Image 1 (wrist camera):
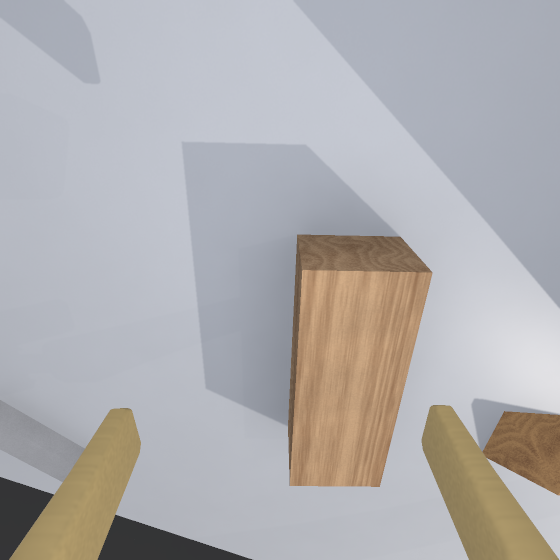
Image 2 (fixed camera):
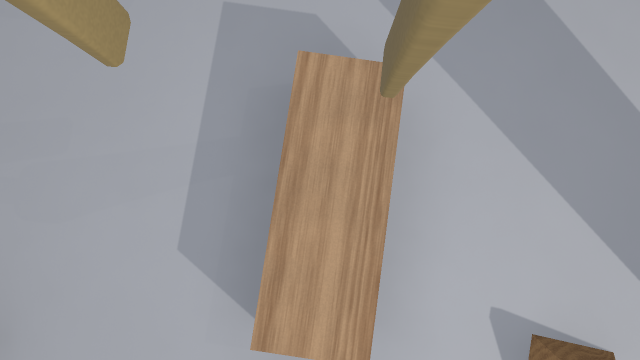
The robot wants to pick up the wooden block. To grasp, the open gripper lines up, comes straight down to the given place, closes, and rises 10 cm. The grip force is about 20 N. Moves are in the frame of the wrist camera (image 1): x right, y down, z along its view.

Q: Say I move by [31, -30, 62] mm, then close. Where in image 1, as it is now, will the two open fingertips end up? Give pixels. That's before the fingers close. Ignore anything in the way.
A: [263, 299] and [436, 298]

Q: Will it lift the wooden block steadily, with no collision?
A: Yes.

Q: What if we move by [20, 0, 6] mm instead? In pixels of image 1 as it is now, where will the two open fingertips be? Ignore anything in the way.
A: [216, 418] and [487, 415]

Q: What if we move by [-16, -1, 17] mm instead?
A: [108, 399] and [352, 397]

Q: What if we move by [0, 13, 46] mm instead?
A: [183, 412] and [377, 410]

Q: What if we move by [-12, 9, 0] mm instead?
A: [93, 462] and [382, 459]

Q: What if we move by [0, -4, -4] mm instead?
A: [130, 417] and [431, 414]

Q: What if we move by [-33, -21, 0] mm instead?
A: [11, 346] and [300, 343]

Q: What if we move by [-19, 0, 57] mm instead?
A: [146, 371] and [325, 369]
